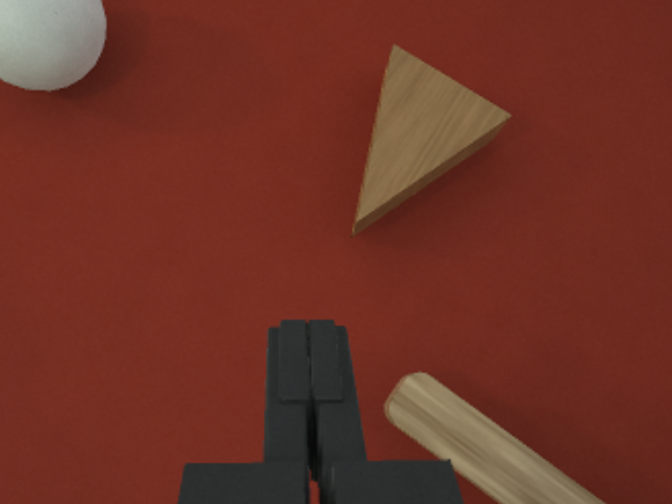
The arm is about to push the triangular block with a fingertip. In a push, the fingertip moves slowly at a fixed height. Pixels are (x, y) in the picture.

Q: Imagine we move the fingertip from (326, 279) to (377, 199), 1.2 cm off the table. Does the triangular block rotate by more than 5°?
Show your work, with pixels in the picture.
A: In the picture, it goes mostly up.
The center of mass is at (415, 138).
The push's line passes through the center of mass.
Pushing up, through the center of mass, slides it with almost no turn.
Answer: No.
